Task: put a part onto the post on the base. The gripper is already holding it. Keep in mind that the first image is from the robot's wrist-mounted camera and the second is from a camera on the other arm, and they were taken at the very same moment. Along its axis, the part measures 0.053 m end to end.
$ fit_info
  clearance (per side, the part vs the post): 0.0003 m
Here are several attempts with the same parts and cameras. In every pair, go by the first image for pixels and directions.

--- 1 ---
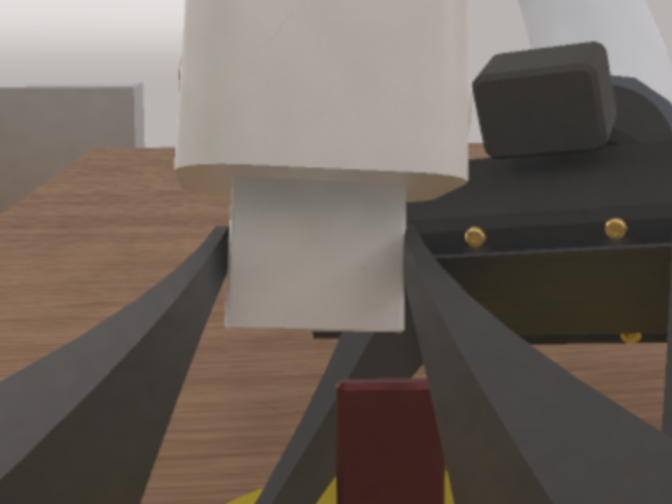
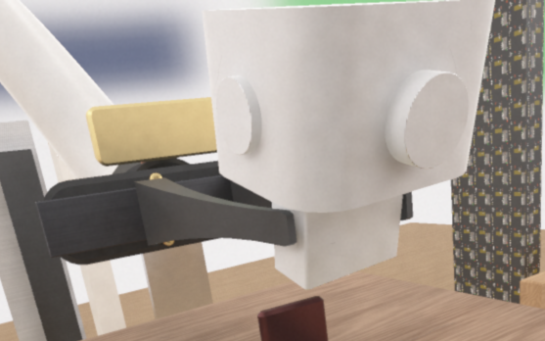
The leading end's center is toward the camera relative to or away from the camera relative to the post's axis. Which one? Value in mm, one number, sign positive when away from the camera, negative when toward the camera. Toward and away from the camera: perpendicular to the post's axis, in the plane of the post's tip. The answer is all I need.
2
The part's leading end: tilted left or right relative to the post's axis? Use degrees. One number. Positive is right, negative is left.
-1.6
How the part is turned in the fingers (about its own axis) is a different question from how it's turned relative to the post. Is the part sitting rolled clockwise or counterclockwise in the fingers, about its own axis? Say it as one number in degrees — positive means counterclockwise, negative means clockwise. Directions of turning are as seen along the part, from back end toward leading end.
6.9
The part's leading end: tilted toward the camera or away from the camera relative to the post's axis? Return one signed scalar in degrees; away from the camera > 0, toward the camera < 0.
-16.6
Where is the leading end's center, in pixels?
(311, 329)

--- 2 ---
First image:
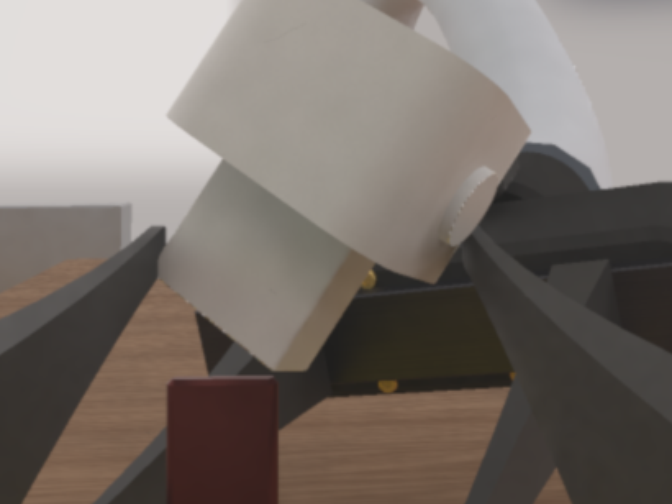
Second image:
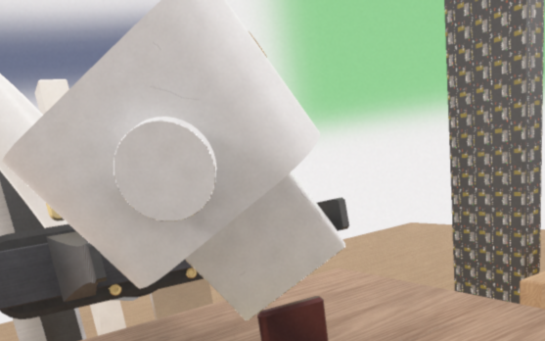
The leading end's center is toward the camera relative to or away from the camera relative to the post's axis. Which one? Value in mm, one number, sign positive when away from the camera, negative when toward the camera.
4
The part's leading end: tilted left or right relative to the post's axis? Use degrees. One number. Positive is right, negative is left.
-32.6
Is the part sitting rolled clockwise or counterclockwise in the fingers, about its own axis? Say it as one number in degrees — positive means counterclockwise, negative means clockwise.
-24.6
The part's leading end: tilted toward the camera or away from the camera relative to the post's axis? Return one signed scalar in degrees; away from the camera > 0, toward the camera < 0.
6.3
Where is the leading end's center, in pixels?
(227, 321)
